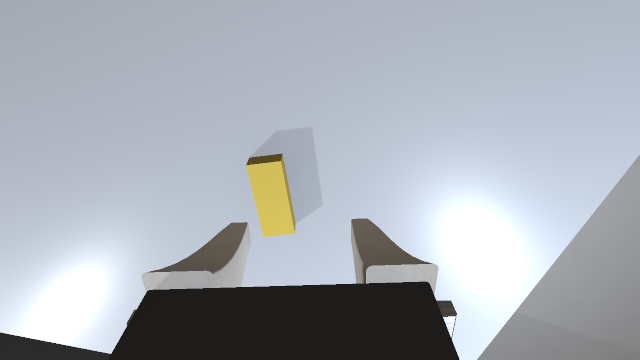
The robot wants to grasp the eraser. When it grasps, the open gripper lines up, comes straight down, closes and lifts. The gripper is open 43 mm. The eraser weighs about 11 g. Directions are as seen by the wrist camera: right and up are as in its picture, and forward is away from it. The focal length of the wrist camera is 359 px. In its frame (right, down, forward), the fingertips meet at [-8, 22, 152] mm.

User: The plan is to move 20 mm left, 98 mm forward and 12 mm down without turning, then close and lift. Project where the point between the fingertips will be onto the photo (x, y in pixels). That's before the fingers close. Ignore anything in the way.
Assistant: [279, 228]

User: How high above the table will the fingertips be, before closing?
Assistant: 6 mm

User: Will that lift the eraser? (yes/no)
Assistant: yes
